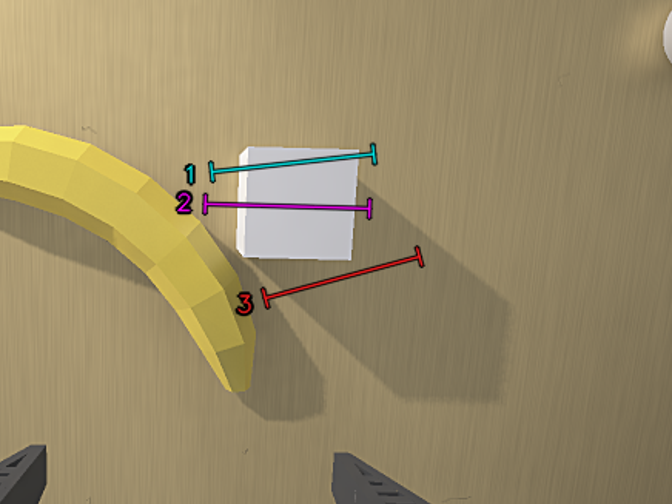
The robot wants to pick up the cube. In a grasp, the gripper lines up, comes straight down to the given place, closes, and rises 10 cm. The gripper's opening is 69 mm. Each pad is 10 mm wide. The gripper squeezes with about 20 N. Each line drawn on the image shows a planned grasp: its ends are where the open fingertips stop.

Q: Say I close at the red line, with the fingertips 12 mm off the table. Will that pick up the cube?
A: No.
